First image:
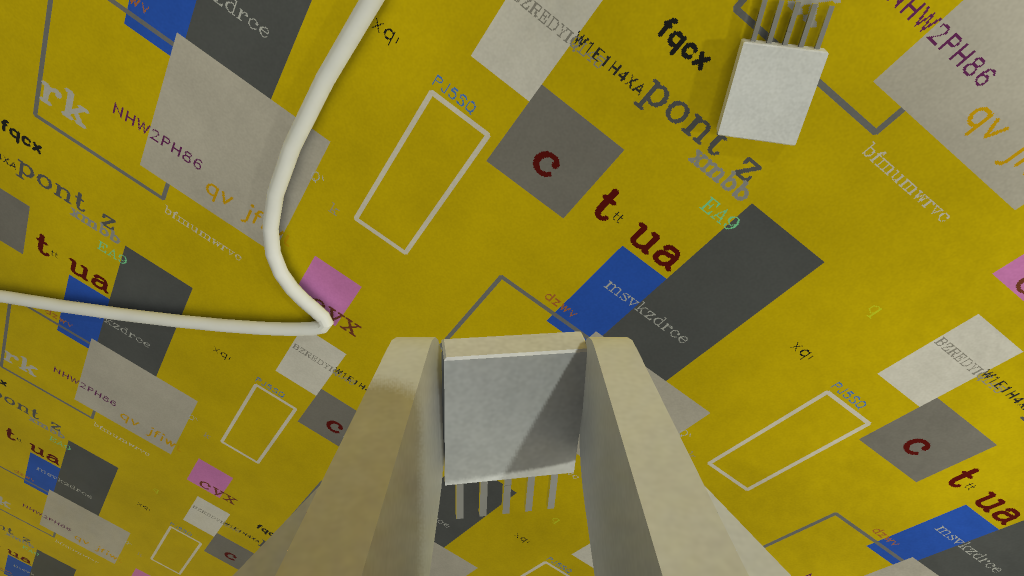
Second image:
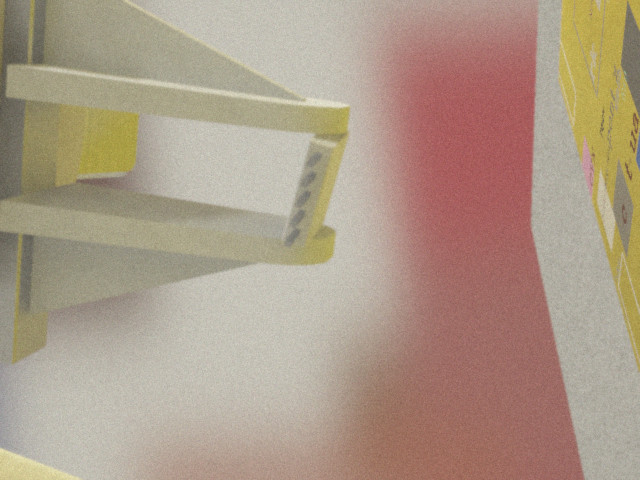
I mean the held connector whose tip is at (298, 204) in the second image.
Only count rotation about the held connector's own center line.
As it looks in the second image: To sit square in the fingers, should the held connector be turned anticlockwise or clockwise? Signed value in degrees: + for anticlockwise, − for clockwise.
10.0

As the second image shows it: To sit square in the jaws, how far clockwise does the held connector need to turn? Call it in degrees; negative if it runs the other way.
-10.0

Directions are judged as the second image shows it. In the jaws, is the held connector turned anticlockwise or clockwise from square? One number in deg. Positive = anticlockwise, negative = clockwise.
-10.0

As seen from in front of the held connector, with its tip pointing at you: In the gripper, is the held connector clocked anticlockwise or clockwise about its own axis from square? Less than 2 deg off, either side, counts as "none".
clockwise
